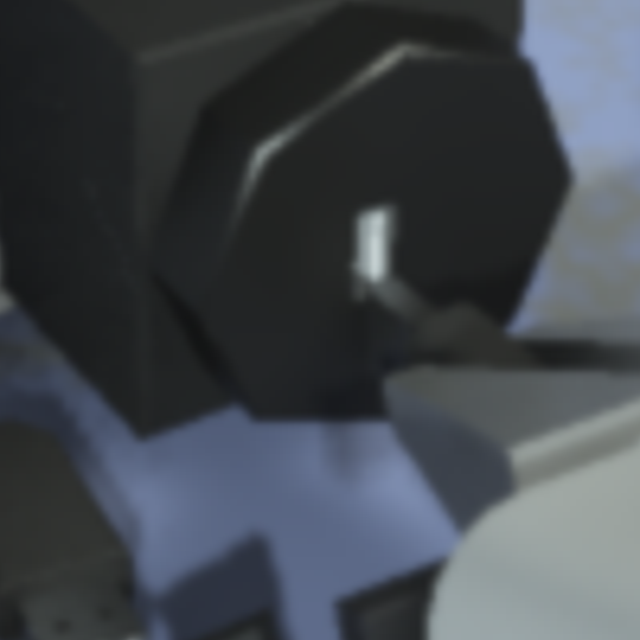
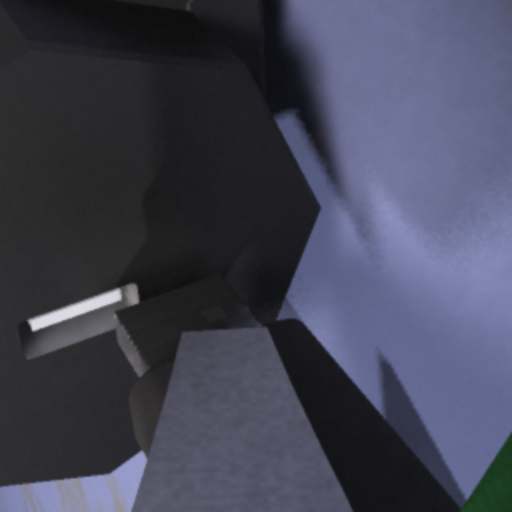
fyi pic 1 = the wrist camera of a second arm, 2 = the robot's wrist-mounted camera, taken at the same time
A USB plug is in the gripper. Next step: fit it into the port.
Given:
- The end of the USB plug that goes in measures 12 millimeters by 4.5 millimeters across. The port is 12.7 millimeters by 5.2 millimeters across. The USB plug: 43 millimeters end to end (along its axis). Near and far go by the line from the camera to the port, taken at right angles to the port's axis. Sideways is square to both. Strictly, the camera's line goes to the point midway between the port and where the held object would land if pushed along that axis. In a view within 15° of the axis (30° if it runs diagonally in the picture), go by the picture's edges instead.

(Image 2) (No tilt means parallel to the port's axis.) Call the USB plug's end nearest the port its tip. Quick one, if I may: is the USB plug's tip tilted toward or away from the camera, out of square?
Away

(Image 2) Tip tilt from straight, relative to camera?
2° away from the camera.

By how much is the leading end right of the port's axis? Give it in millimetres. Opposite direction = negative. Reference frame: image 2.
8.3

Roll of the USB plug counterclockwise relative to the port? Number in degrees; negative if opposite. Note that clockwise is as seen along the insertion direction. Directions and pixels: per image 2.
0

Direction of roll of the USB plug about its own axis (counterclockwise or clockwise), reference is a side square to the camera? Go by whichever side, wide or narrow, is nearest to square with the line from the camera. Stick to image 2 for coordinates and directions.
Clockwise

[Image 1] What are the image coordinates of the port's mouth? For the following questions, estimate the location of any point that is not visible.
(374, 253)

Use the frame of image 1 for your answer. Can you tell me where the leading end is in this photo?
(378, 320)

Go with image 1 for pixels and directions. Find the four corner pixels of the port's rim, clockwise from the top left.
(358, 216), (393, 204), (390, 288), (355, 301)

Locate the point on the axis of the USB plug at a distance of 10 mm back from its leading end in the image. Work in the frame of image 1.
(427, 361)

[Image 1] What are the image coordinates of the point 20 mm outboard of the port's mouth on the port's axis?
(468, 336)

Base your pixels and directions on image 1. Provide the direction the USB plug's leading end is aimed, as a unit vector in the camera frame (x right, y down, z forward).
[-0.60, -0.45, 0.67]

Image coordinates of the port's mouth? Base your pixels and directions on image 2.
(81, 321)

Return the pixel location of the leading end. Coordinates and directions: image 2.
(169, 307)

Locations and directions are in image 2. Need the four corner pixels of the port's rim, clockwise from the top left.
(16, 323), (136, 281), (141, 318), (25, 360)

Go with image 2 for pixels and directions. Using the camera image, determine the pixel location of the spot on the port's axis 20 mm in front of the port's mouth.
(159, 458)

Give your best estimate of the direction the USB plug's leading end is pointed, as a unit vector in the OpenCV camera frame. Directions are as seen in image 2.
[-0.43, -0.53, 0.73]

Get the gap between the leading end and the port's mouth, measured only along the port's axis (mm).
2.1 mm

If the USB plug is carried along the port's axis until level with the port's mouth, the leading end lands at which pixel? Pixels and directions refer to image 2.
(161, 295)

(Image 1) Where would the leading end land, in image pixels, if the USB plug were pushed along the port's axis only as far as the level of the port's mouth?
(369, 311)
